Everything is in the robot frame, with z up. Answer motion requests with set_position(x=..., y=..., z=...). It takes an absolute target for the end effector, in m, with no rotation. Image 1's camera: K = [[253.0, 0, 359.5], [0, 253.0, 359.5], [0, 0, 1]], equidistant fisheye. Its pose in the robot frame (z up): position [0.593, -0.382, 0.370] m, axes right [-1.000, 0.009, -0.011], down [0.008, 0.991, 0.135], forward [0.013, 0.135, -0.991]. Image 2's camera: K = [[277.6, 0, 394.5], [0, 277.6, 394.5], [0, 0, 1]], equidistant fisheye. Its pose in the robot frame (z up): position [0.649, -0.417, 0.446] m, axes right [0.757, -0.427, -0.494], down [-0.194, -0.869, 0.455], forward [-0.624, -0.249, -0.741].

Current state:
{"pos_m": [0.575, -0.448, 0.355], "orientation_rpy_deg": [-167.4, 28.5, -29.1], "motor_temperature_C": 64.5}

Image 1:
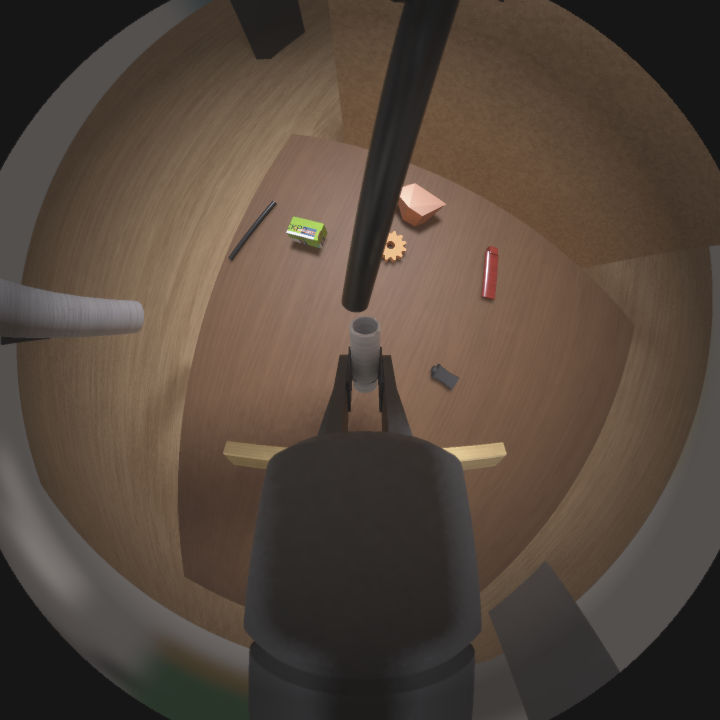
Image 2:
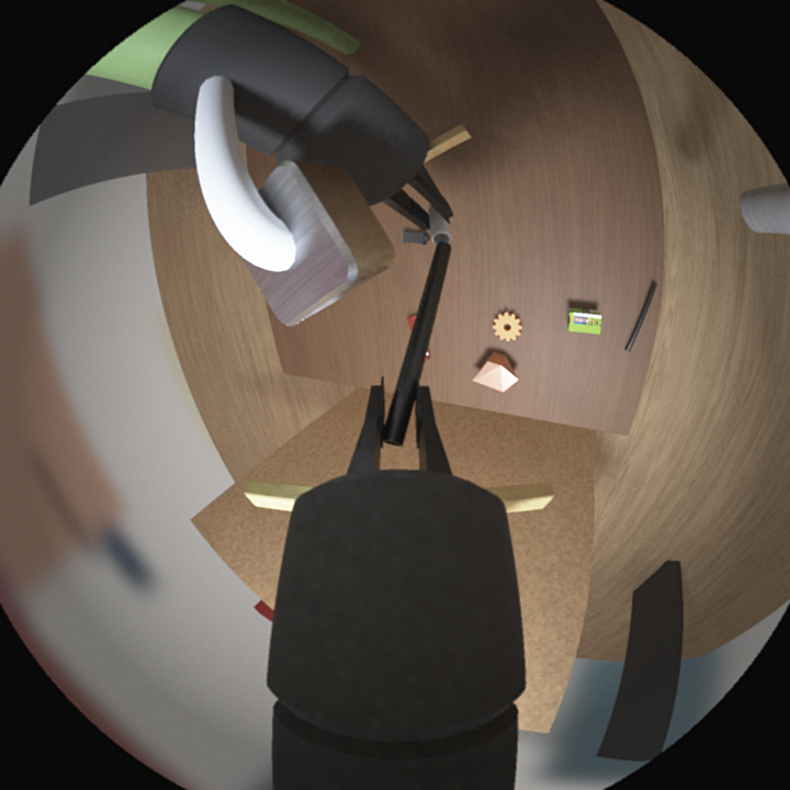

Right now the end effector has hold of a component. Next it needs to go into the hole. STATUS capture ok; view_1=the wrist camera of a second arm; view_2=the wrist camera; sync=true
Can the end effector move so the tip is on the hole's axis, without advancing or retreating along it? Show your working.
Now at [0.575, -0.448, 0.355]
Move by [-0.004, -0.004, -0.004]
x: 0.575 - 0.004 = 0.571
y: -0.448 - 0.004 = -0.452
z: 0.355 - 0.004 = 0.351
So: set_position(x=0.571, y=-0.452, z=0.351)

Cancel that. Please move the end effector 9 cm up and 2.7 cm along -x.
set_position(x=0.548, y=-0.448, z=0.445)
